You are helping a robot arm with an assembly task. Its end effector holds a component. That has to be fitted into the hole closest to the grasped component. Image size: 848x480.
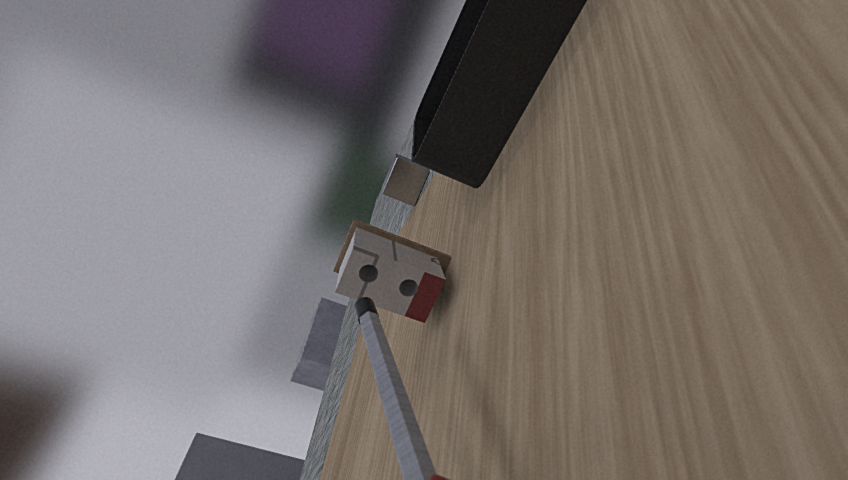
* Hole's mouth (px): (368, 273)
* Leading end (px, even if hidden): (364, 304)
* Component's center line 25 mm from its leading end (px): (374, 336)
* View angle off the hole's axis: 22°
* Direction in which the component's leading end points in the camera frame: [-0.27, -0.32, 0.91]
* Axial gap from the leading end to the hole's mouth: 30.1 mm
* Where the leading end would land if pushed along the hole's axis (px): (365, 276)
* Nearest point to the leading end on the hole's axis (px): (367, 301)
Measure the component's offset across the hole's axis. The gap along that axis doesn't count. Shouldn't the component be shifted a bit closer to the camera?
Yes
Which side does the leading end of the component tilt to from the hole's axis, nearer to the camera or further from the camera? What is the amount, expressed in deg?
Nearer, 1°
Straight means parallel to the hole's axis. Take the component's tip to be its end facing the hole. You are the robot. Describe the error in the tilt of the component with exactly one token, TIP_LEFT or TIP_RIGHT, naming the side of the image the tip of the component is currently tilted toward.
TIP_LEFT
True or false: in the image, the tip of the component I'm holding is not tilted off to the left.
False
